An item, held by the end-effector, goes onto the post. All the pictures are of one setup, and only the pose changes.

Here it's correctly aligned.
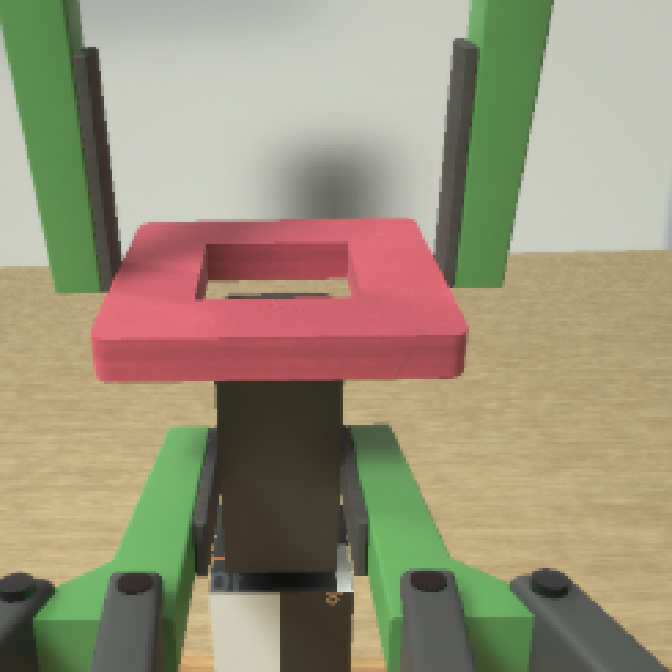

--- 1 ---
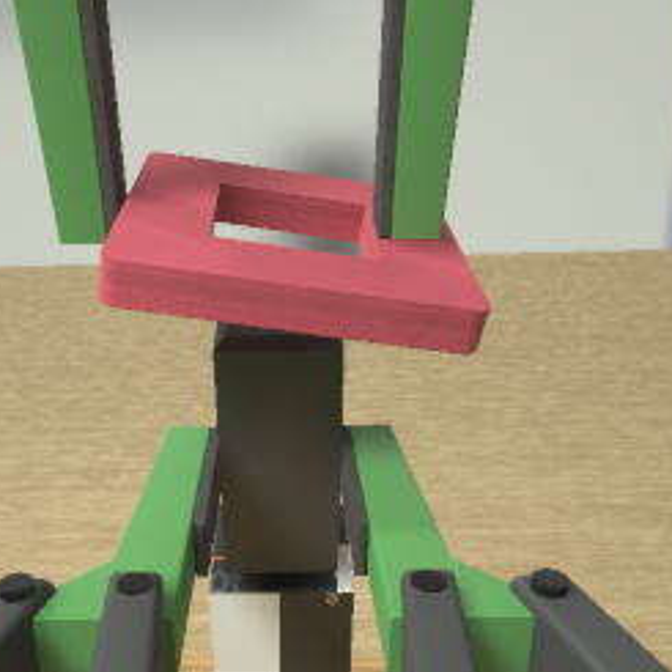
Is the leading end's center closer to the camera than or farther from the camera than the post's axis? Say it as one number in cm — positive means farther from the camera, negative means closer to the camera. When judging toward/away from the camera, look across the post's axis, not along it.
-0.1

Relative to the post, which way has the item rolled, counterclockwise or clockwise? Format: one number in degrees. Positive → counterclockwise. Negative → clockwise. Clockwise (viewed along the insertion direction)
0

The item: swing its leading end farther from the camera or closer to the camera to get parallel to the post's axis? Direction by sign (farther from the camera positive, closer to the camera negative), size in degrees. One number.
-2

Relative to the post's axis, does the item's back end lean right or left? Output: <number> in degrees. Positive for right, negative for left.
9
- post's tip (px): (278, 313)

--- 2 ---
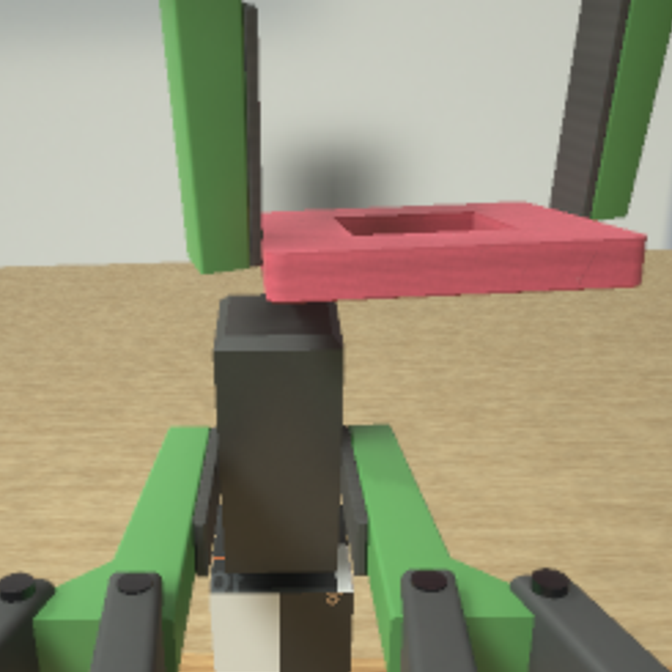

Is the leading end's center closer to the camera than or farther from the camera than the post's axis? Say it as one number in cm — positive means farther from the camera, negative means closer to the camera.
0.6

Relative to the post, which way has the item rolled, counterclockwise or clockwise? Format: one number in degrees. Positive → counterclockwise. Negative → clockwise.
3

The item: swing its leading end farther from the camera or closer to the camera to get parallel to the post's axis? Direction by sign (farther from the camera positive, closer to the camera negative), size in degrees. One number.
11

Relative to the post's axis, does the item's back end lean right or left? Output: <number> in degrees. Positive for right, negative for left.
-2
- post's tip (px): (278, 313)

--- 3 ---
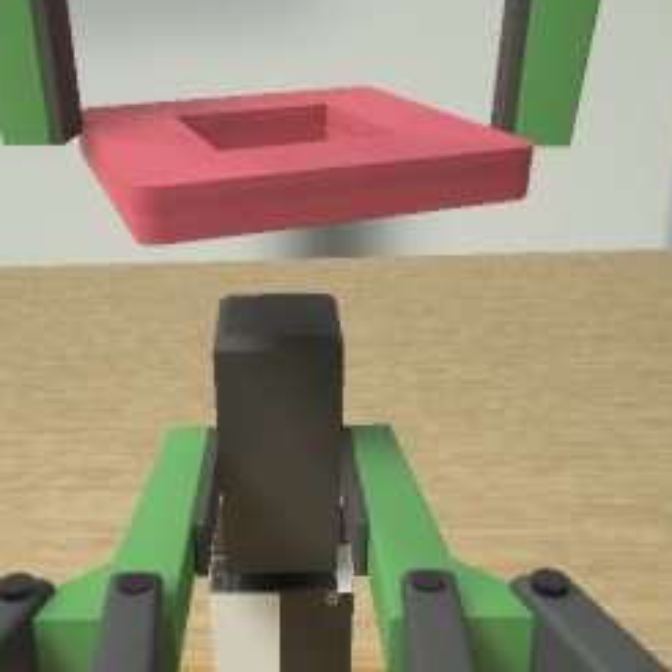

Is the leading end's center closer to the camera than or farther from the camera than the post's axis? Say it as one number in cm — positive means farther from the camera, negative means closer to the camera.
-0.4

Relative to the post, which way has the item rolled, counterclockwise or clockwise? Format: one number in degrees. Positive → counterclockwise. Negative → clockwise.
19

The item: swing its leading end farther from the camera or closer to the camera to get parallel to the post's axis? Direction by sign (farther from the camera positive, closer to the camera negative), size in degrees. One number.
0

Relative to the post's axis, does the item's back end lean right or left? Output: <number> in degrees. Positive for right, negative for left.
0
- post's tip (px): (278, 313)
